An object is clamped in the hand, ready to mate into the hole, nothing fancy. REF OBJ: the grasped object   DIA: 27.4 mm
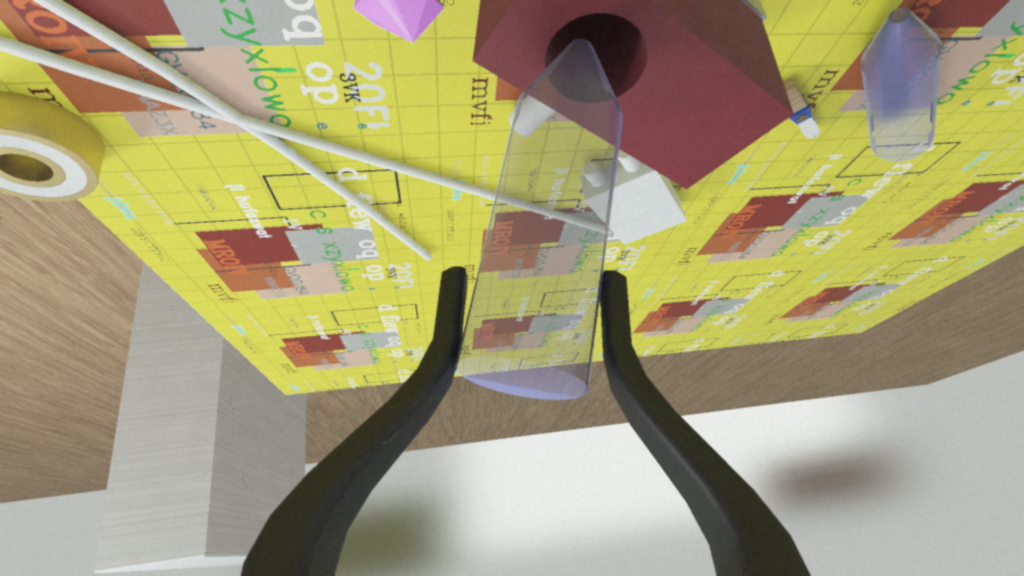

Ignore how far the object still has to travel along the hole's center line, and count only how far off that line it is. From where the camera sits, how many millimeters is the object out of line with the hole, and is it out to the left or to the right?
3.8 mm, to the left
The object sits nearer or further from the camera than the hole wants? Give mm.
Nearer, 4.8 mm.
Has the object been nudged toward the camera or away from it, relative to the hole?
Toward it
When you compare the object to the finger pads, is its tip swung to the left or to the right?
right
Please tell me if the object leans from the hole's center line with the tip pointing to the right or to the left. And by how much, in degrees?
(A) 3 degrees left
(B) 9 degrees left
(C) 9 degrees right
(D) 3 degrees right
C
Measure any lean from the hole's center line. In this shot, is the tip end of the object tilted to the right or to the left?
It's tilted to the right.
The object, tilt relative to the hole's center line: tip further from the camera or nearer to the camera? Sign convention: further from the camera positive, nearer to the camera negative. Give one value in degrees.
-6
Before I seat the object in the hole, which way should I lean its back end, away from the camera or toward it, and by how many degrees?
Toward the camera, by 6 degrees.
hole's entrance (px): (595, 61)
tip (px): (580, 49)
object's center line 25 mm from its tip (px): (568, 119)
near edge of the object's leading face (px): (580, 38)
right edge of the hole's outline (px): (647, 55)
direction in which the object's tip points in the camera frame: [0.18, -0.90, 0.41]
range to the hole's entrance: 16.9 cm
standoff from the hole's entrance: 0.8 mm
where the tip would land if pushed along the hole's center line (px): (580, 47)
